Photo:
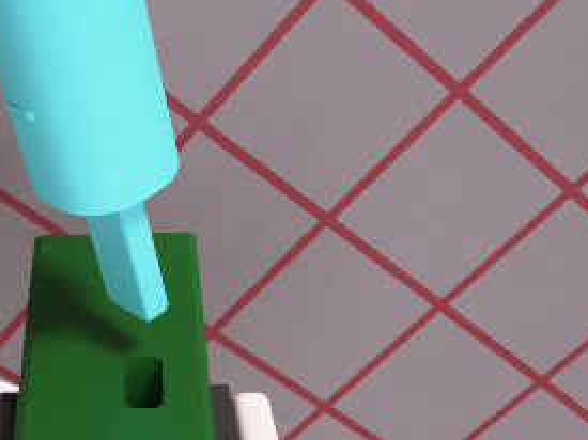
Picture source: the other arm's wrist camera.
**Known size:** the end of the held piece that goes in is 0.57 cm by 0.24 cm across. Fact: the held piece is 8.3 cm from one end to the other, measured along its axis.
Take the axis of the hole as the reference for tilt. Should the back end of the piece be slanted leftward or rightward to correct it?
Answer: It should be slanted rightward.
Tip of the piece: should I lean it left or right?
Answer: Left.
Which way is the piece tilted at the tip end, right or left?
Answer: Right
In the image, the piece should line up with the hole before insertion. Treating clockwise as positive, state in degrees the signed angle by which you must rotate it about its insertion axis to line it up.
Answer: +38°
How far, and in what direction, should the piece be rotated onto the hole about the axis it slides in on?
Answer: 38 degrees clockwise
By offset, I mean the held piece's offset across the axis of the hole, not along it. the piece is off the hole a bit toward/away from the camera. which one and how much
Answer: away, 3.9 mm
